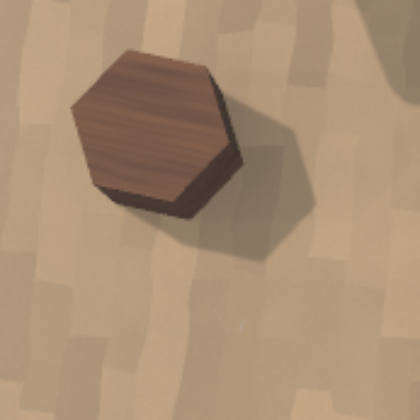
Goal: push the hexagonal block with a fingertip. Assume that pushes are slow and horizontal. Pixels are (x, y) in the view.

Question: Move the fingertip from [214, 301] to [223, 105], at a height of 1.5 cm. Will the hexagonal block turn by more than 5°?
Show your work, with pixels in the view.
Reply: In the view, it goes mostly up.
The center of mass is at [159, 136].
The push's line passes right of the center of mass.
Pushing up, right of the center of mass, turns it counterclockwise.
Answer: Yes
